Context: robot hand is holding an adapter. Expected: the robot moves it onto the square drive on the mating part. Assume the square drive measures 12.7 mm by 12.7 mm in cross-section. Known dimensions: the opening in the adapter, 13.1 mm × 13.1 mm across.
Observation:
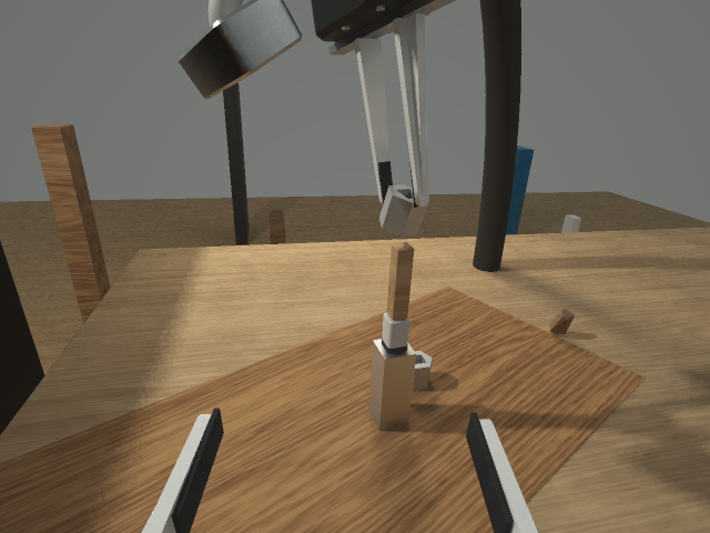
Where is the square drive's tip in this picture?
(402, 245)
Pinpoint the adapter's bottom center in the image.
(397, 226)
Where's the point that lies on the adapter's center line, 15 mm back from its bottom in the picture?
(404, 207)
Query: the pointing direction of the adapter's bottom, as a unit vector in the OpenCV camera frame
[-0.23, 0.81, 0.54]
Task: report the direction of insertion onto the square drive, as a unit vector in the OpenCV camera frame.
[-0.03, 0.92, 0.40]
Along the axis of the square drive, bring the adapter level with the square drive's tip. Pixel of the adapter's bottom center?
(396, 242)
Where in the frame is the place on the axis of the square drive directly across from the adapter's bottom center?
(404, 228)
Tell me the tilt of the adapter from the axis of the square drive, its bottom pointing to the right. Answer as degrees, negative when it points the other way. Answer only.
-13
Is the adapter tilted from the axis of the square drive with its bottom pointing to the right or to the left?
Left
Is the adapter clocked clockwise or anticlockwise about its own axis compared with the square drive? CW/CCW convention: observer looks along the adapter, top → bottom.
Anticlockwise
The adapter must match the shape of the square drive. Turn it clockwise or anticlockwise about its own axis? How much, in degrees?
Clockwise, 19°
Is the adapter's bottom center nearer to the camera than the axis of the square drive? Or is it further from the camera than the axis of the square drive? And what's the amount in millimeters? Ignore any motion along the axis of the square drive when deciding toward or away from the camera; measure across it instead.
Unclear from this view: somewhere between 4 mm nearer and 6 mm further. A closer look or another angle would help.
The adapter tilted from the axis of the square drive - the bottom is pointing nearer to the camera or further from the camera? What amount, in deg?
Further, 8°
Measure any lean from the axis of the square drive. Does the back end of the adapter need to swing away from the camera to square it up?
Yes
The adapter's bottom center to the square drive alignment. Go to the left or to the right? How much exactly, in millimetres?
Right, 5 mm
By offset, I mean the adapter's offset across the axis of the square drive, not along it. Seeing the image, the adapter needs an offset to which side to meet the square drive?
The right
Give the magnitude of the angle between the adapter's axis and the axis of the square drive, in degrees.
15°
